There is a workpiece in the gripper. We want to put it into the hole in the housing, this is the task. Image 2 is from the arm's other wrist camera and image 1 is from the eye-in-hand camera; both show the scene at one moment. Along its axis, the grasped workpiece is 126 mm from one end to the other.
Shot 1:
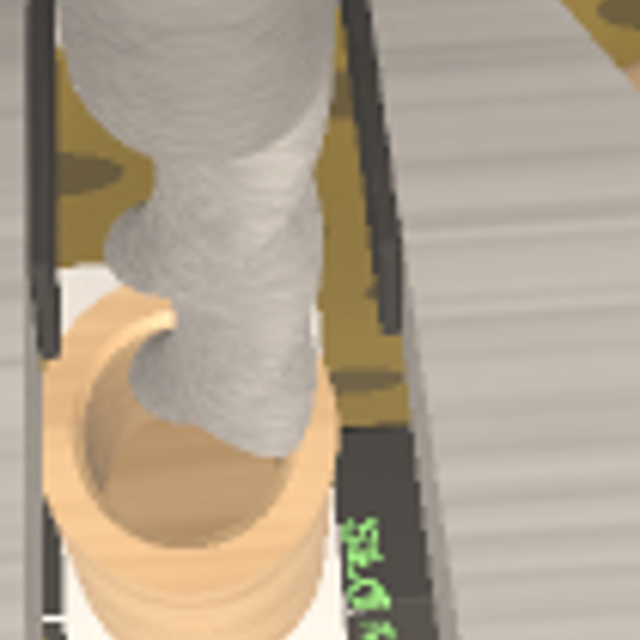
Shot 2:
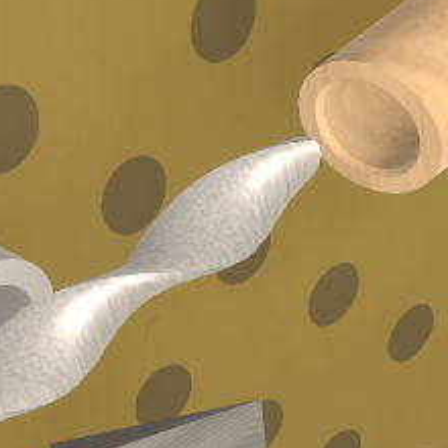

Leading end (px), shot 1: [224, 391]
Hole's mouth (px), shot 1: [184, 427]
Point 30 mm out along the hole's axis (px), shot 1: [171, 330]
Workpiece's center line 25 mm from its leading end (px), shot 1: [217, 294]
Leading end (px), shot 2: [296, 162]
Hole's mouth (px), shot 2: [365, 128]
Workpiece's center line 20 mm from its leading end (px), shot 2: [181, 248]
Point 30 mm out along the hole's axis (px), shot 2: [200, 255]
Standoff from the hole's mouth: 12.3 mm
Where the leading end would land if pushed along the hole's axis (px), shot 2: [364, 111]
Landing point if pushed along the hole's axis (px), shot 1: [226, 428]

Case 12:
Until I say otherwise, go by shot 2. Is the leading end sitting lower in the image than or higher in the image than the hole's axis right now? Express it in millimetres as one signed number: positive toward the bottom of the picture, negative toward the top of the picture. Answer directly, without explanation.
-1.9

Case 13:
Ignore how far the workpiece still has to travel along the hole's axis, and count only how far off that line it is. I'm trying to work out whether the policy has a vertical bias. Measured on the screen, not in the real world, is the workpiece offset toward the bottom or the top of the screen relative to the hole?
Top

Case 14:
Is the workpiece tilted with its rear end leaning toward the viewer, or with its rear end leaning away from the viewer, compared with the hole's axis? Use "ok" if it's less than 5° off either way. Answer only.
ok

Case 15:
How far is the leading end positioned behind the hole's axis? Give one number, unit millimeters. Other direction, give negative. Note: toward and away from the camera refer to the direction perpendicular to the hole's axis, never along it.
-2.1

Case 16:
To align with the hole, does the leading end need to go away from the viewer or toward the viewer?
Away

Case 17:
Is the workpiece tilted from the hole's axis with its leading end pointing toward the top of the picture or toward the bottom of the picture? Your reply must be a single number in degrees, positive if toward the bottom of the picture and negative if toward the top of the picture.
1

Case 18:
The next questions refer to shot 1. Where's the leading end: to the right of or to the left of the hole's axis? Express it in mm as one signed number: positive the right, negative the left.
2.9

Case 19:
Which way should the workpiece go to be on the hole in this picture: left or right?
left
